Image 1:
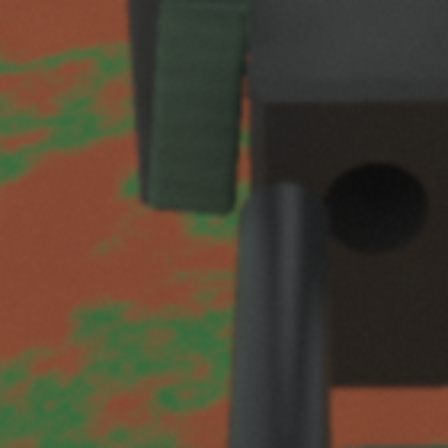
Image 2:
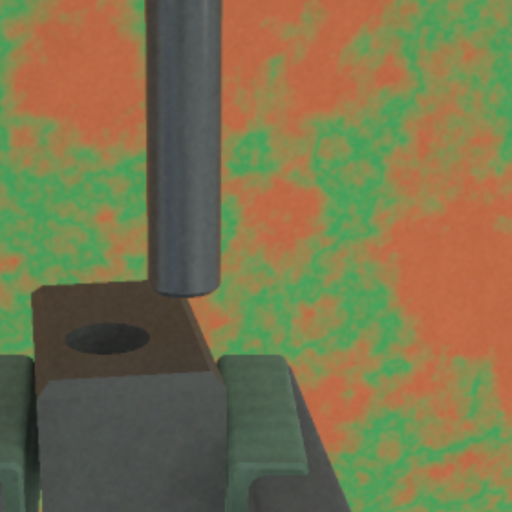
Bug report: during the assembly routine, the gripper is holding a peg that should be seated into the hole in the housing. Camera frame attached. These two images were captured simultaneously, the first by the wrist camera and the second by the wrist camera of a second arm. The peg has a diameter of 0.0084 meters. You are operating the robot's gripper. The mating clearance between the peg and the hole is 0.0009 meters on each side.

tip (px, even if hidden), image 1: (283, 217)
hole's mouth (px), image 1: (375, 209)
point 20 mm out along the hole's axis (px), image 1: (385, 327)
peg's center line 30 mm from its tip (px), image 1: (279, 429)
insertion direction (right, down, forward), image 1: [0.00, -0.53, 0.85]
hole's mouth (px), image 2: (107, 338)
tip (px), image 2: (183, 289)
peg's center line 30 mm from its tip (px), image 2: (183, 22)
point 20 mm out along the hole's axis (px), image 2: (101, 173)
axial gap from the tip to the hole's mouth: 6.8 mm
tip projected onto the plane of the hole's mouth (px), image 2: (184, 344)
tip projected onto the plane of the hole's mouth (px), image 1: (283, 179)

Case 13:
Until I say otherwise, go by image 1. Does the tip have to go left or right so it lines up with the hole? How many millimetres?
right, 8.6 mm

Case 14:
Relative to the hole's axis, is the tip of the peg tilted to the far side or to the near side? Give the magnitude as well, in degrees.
near side, 3 degrees

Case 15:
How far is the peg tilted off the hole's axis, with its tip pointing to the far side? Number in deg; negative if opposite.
-3

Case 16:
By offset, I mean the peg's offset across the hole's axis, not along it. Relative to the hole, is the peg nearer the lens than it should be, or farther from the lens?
Nearer
